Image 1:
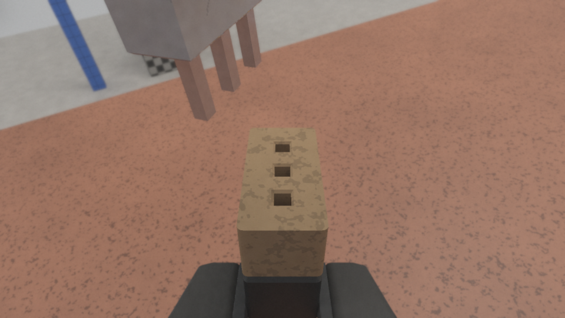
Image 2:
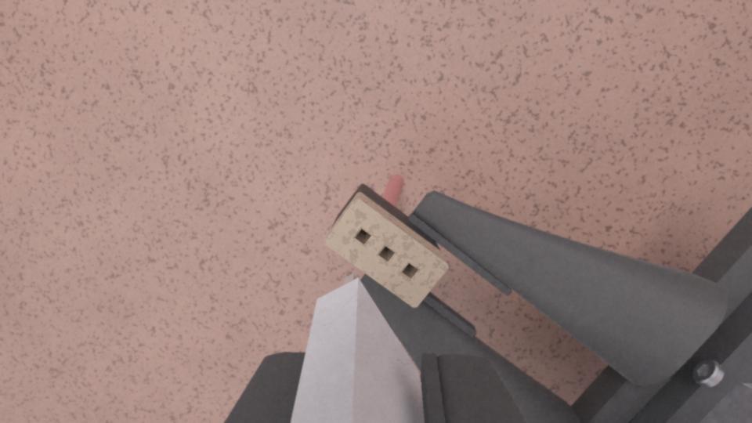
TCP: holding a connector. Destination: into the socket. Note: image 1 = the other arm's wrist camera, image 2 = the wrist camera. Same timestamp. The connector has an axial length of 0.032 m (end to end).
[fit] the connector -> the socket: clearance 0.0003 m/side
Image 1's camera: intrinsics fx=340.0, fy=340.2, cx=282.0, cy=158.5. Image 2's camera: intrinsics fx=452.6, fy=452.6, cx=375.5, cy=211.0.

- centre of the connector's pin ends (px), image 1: (231, 87)
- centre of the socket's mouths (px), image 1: (282, 169)
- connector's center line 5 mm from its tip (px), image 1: (220, 42)
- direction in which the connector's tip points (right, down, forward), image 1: [0.10, 0.72, 0.69]
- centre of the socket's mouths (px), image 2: (386, 254)
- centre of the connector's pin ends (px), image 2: (369, 306)
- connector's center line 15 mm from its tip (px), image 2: (369, 372)
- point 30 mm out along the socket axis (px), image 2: (391, 329)
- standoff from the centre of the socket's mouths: 11.9 mm
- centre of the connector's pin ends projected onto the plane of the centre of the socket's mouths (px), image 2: (370, 280)
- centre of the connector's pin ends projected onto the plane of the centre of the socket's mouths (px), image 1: (239, 172)
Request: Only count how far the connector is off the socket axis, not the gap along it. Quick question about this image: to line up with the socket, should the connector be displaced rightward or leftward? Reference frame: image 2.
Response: It should be displaced rightward.
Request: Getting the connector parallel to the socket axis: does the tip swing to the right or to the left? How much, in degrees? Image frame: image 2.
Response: 1° right
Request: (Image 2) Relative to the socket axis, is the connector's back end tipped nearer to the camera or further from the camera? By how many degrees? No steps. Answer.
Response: 8° further
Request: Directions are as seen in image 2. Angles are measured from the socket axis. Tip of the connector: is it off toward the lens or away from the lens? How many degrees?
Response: Toward the lens, 8°
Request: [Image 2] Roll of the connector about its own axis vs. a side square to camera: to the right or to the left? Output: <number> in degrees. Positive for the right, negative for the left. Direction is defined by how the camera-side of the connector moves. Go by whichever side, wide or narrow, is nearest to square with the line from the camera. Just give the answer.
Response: -29
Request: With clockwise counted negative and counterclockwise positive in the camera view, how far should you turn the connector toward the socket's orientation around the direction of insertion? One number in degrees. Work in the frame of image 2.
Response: +24°
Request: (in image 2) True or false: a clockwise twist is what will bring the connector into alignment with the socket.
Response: False
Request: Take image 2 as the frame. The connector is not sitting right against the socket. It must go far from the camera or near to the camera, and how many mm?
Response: Near to the camera, by 4.7 mm.
